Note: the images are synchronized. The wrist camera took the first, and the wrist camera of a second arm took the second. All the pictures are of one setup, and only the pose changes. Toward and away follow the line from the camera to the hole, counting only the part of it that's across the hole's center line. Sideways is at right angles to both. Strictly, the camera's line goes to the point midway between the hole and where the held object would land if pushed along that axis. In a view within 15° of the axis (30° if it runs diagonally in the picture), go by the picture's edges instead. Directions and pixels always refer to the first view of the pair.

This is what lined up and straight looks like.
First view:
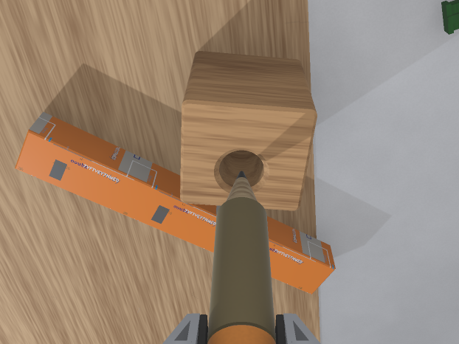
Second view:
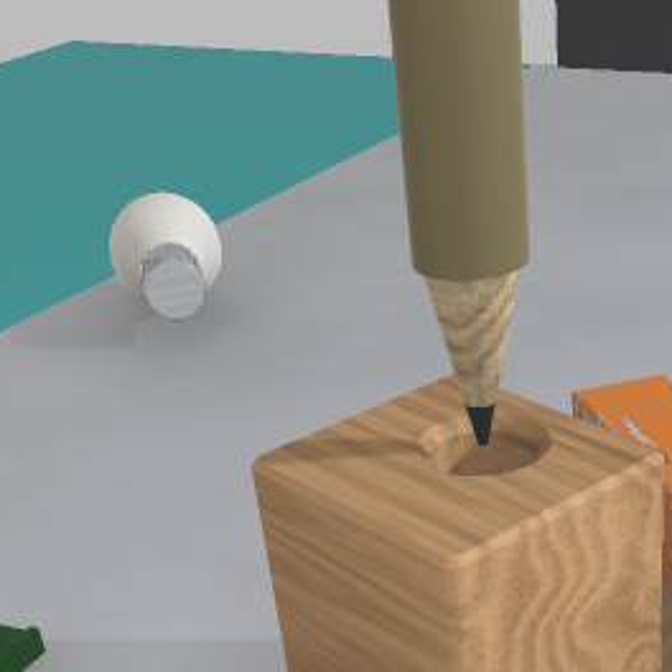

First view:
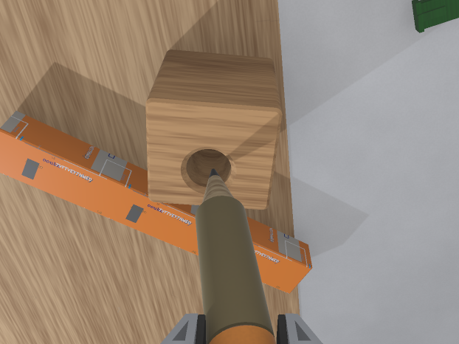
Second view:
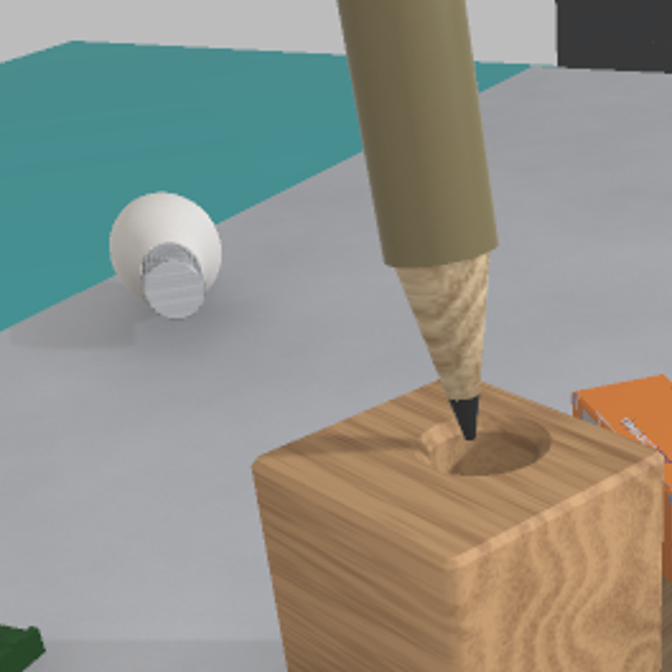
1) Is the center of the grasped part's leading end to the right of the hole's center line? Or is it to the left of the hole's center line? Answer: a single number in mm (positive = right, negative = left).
+2
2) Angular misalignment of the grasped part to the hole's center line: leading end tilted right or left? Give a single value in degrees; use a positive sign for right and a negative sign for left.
-8
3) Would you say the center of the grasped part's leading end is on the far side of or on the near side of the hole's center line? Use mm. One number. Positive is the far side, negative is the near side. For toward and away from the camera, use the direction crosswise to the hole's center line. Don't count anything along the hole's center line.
-1
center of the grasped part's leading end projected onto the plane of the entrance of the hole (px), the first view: x=213, y=169
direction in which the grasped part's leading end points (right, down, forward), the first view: [-0.13, -0.57, 0.81]

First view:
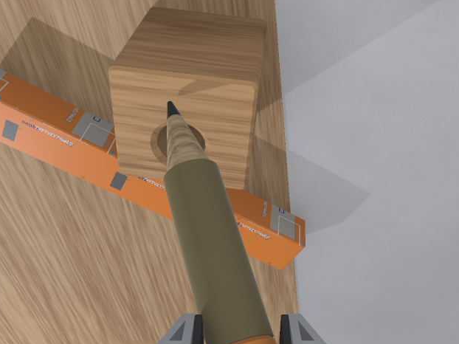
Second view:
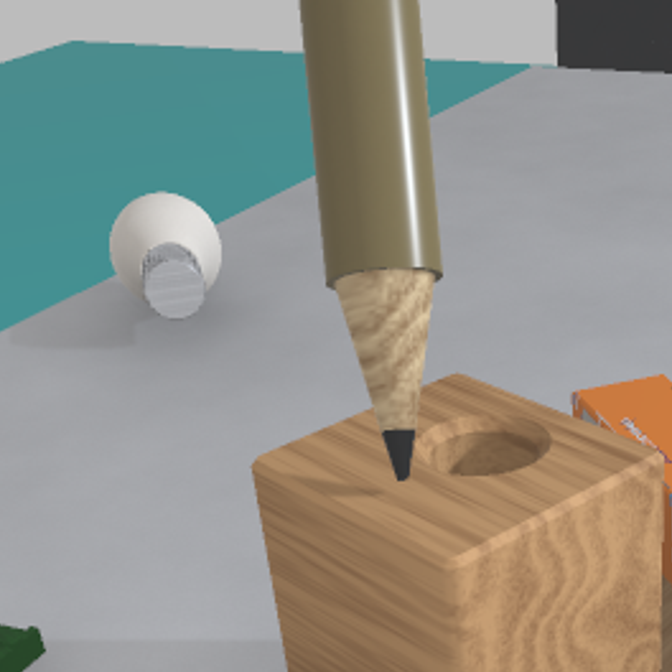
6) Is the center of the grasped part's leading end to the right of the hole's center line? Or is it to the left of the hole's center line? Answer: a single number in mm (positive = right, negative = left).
-8
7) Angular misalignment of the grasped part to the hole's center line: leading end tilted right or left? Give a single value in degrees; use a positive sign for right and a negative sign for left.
-29
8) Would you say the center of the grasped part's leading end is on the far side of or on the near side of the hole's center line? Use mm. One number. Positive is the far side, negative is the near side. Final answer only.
-16
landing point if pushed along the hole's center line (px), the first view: x=171, y=99
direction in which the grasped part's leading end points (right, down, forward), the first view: [-0.29, -0.84, 0.45]

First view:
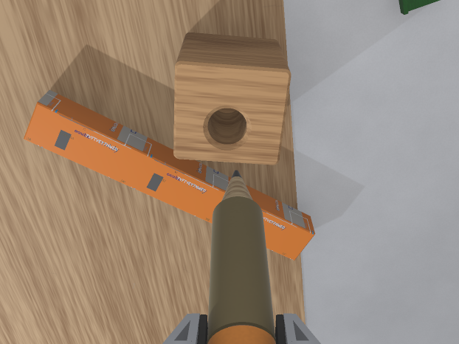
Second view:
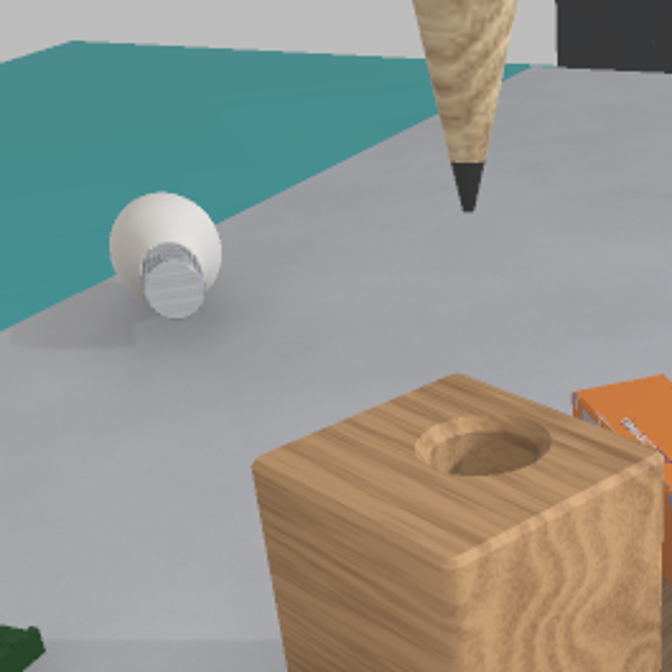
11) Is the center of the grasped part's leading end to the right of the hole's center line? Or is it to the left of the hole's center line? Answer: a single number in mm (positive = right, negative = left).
+3
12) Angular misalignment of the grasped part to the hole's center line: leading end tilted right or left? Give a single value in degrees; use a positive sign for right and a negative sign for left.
0
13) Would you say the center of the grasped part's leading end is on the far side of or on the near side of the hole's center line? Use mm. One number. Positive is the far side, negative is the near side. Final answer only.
+4
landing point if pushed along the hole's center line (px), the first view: x=235, y=135
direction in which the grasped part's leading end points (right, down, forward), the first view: [-0.03, -0.57, 0.82]

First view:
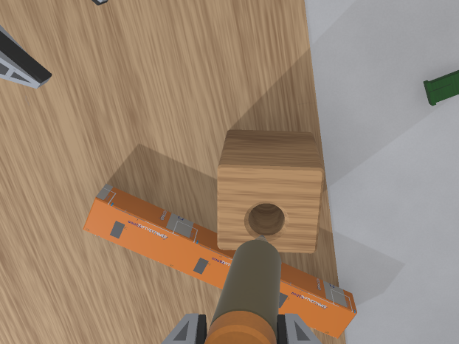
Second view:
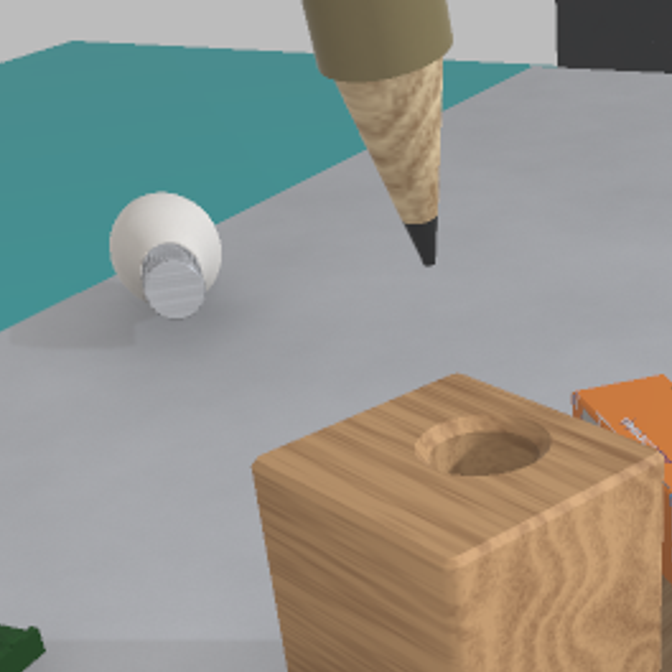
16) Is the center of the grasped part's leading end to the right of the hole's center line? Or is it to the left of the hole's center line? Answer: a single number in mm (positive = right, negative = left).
-2
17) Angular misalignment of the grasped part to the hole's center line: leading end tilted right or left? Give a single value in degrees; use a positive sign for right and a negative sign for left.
+3
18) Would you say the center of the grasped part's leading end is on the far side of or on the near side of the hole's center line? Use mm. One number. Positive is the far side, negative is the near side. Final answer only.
-9
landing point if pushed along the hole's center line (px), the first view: x=262, y=203
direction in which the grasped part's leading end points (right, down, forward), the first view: [0.10, -0.23, 0.97]
